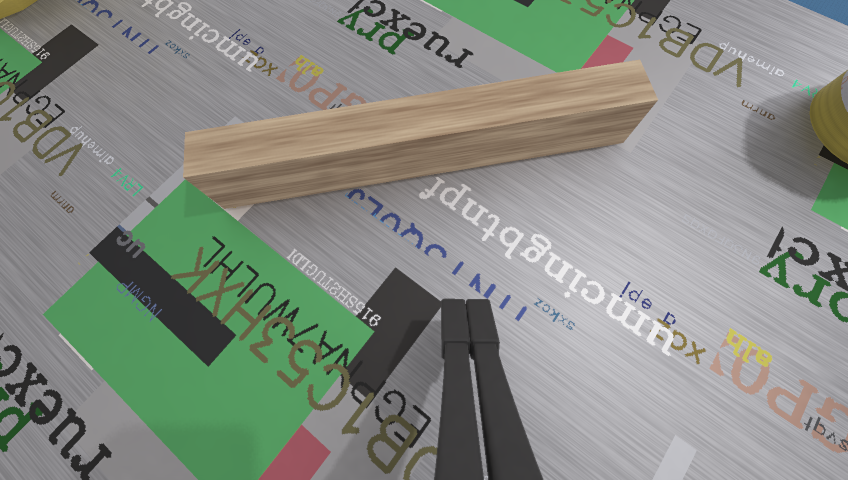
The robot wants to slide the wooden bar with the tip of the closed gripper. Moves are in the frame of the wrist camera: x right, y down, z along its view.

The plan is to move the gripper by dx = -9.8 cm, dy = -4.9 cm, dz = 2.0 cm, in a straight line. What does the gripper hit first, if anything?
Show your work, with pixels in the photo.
Path of the gripper's tip: [465, 307] to [216, 178]
Height above the table: 2.2 cm to 2.2 cm
After 10.3 cm, a finger hits the wooden bar at [212, 179].
Answer: The wooden bar

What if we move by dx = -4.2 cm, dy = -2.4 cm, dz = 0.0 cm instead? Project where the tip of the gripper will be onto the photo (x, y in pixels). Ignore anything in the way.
[346, 239]
